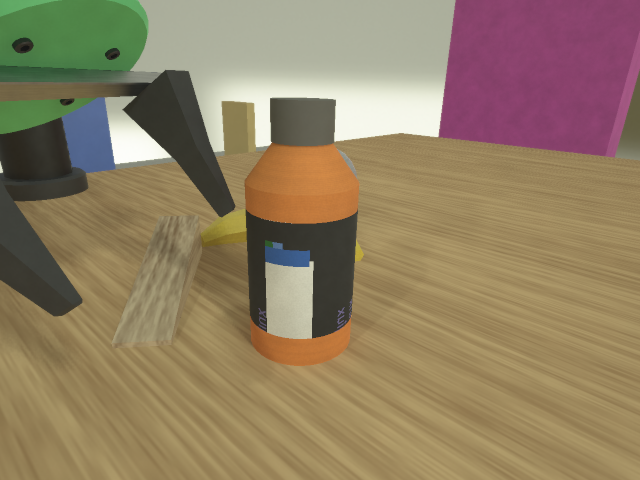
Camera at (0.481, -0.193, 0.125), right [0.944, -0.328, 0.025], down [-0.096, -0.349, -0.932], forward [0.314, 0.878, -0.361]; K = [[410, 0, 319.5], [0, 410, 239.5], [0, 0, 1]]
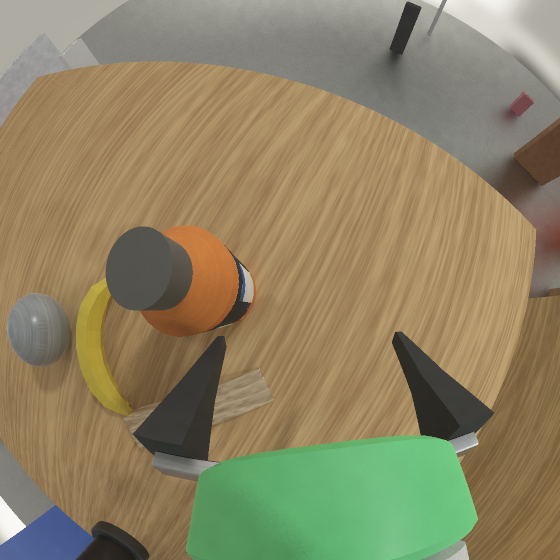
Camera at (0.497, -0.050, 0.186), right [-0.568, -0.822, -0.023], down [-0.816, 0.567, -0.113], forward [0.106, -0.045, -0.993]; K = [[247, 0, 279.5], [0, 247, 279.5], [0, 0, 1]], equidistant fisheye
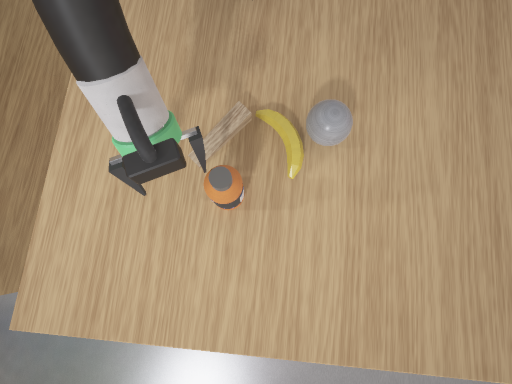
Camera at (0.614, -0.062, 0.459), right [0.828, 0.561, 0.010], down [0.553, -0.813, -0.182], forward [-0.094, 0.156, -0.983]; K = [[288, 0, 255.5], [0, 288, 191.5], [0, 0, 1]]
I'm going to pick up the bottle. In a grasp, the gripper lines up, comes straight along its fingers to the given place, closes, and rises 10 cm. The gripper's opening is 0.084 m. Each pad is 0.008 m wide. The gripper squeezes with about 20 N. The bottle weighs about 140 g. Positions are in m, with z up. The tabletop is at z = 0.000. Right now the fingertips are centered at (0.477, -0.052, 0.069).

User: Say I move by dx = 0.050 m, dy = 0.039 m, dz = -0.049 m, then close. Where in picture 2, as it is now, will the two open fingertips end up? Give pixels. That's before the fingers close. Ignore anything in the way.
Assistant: (163, 302) and (276, 303)

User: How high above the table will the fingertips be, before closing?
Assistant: 0.020 m

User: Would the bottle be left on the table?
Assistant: No
